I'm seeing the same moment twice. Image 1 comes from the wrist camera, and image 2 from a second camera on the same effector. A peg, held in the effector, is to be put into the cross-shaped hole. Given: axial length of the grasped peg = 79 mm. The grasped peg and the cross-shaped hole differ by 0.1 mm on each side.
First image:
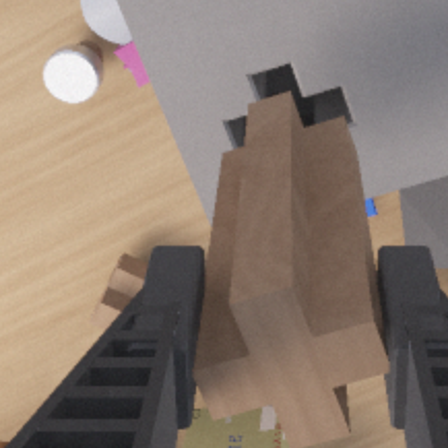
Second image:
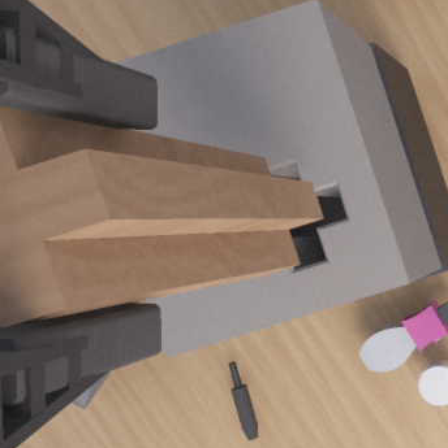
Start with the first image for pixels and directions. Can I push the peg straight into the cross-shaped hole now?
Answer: Yes. It's lined up and straight, so slide it straight in.

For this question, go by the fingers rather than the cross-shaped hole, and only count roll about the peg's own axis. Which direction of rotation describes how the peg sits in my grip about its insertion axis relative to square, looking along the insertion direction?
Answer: Counterclockwise

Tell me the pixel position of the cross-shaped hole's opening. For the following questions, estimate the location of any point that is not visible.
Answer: (290, 123)

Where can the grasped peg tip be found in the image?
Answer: (289, 152)

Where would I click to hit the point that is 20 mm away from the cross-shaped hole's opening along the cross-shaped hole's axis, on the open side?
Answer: (289, 158)

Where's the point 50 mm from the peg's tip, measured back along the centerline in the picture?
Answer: (290, 271)

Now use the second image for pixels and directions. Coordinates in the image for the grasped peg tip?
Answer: (264, 216)

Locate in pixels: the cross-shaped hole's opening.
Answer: (292, 216)

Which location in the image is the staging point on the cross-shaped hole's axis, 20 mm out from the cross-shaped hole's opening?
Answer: (260, 216)

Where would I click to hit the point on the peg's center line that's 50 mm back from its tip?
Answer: (136, 216)

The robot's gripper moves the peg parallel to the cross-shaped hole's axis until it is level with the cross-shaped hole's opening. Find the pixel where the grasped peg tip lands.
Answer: (292, 216)

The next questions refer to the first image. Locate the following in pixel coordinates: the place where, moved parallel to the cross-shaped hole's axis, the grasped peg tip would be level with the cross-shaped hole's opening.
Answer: (290, 122)

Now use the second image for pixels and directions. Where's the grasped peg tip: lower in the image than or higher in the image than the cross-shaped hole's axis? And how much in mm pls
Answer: 0.0 mm
